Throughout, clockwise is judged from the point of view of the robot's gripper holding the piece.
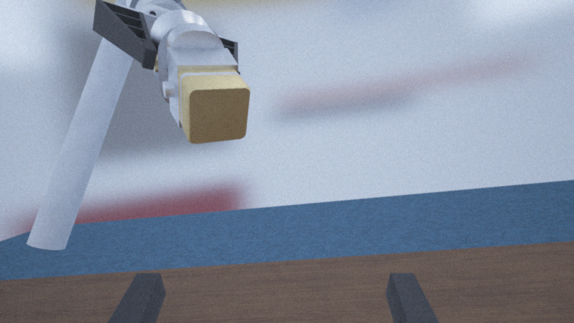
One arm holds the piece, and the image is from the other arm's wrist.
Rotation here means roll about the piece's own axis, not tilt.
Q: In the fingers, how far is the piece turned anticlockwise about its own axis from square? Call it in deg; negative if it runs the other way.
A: -14
